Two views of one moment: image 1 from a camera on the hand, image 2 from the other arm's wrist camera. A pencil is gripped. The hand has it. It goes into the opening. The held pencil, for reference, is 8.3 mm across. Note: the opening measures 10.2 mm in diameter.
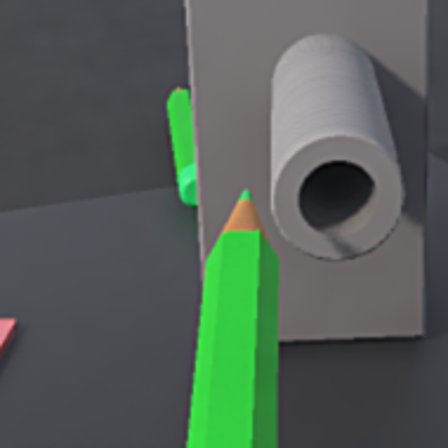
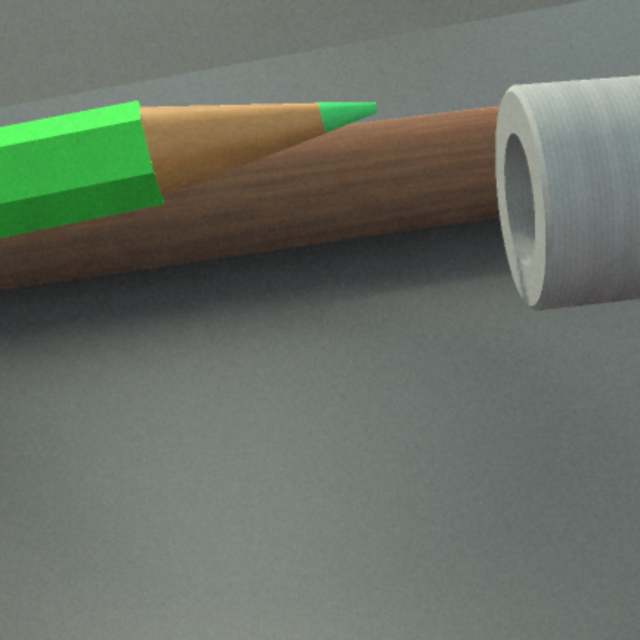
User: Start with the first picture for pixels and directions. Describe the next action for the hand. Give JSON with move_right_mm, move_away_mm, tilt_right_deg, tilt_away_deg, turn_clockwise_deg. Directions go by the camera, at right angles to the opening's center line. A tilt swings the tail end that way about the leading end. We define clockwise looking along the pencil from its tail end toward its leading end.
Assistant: {"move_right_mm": 11.5, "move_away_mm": 4.2, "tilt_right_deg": 1, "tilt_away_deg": -7, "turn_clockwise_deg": 0}
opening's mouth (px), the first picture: [337, 198]
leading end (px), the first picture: [246, 193]
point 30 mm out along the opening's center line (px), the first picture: [347, 279]
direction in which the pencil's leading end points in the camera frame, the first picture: [0.10, -0.57, 0.82]
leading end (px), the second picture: [376, 107]
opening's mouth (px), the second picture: [519, 199]
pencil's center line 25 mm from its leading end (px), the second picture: [58, 171]
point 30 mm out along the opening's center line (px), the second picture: [115, 238]
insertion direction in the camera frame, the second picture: [0.95, -0.13, 0.27]
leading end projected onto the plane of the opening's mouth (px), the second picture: [485, 98]
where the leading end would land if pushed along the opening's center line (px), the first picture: [247, 172]
